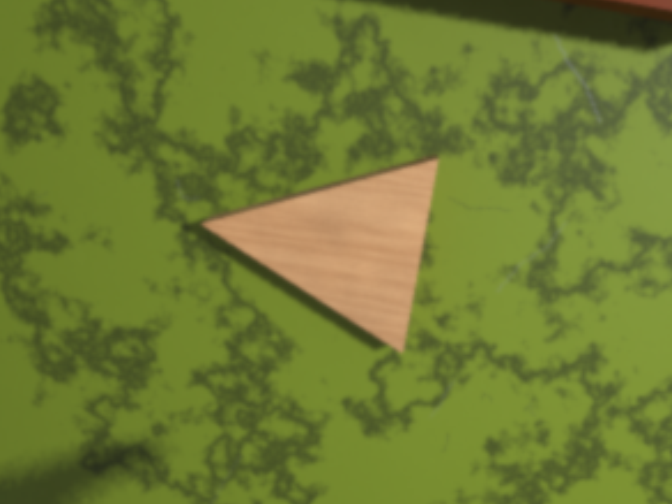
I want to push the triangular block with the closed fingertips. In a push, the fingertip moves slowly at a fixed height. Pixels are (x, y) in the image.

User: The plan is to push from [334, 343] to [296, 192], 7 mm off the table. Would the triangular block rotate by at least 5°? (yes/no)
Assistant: yes
